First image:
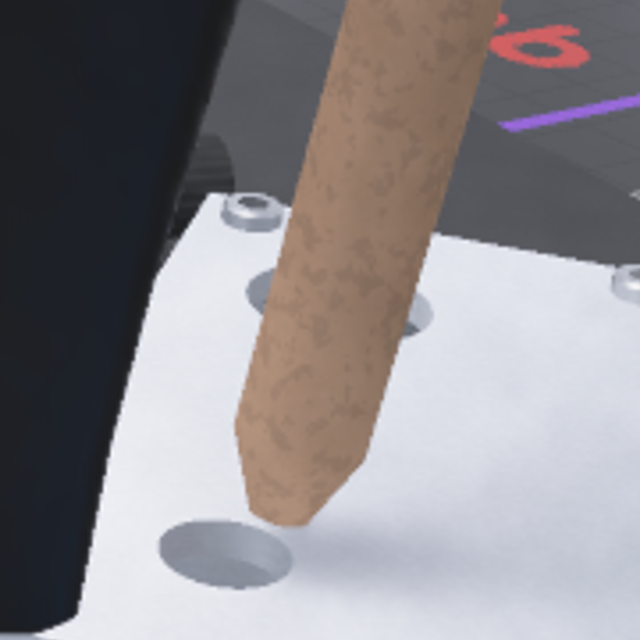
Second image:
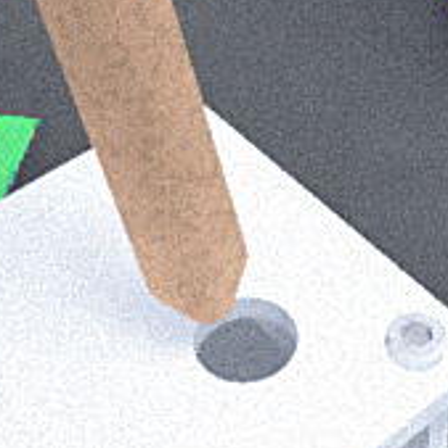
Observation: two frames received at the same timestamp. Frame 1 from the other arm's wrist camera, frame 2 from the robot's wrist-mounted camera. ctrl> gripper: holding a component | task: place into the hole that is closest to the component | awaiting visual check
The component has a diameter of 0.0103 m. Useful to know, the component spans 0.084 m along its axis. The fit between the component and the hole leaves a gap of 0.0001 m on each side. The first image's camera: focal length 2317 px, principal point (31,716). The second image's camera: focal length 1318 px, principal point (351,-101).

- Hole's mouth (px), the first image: (225,553)
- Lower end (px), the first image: (278,514)
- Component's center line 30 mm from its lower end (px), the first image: (387,131)
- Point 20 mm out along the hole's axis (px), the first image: (260,314)
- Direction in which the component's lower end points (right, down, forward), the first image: [-0.21, 0.86, 0.46]
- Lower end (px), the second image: (210,304)
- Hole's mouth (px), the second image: (246,338)
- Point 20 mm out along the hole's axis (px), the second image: (236,197)
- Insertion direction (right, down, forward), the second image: [0.00, 0.83, 0.55]
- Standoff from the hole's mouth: 3.4 mm
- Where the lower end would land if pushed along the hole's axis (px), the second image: (212,326)
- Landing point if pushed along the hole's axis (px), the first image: (272,552)
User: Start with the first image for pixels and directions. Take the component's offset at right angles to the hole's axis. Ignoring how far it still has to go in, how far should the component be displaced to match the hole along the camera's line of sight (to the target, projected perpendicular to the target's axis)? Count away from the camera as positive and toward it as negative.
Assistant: -1.2 mm
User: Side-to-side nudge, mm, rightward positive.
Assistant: -3.6 mm
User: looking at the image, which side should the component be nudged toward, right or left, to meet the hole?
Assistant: left
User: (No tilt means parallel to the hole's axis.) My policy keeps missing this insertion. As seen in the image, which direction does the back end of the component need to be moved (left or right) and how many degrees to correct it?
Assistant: Left, 6 degrees
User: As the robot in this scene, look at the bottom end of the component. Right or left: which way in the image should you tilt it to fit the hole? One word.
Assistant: right
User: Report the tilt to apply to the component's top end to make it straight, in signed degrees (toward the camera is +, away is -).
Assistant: +7°
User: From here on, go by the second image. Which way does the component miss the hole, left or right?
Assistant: left
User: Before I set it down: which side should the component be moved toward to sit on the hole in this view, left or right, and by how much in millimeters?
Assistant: Right, 3.2 millimeters
